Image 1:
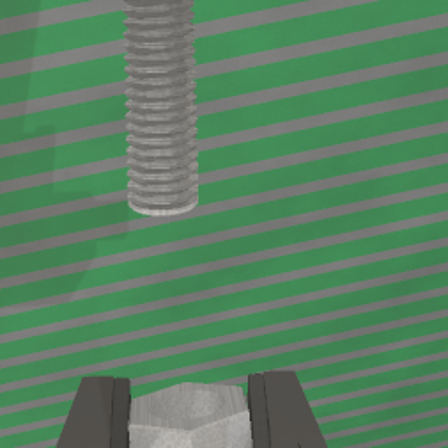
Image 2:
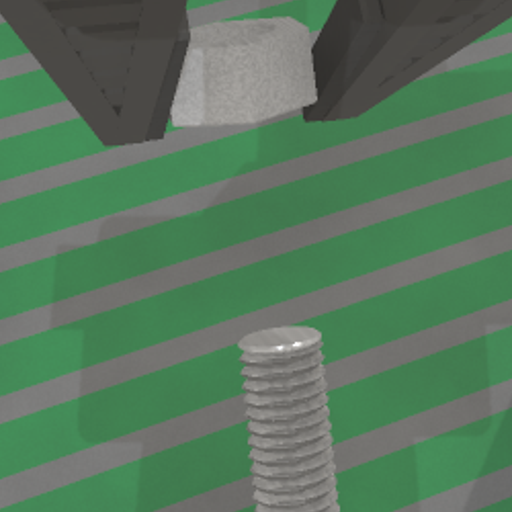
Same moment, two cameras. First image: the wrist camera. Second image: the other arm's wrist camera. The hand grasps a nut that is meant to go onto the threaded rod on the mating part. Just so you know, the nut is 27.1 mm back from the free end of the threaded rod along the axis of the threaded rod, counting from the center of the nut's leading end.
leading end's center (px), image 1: [187, 404]
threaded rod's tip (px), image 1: [163, 203]
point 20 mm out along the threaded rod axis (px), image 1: [166, 343]
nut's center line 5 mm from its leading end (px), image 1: [190, 442]
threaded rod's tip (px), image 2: [279, 336]
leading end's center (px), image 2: [239, 106]
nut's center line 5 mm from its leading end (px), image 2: [233, 63]
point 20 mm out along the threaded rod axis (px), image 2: [262, 164]
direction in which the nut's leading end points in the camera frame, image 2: [0.12, 0.97, 0.20]
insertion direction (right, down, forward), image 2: [0.10, 0.99, 0.00]
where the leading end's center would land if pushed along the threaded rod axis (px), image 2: [263, 346]
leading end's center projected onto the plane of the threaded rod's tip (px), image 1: [183, 212]

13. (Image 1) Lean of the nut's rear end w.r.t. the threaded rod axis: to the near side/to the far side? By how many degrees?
11° to the near side

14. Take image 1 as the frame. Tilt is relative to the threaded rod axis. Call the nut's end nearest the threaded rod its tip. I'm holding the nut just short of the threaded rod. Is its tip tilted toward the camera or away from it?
Away from the camera.

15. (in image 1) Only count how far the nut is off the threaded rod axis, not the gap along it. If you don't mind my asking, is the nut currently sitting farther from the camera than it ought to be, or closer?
closer

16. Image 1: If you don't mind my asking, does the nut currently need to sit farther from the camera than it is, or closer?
farther

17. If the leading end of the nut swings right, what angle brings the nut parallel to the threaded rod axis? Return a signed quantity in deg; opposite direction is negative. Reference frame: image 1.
4
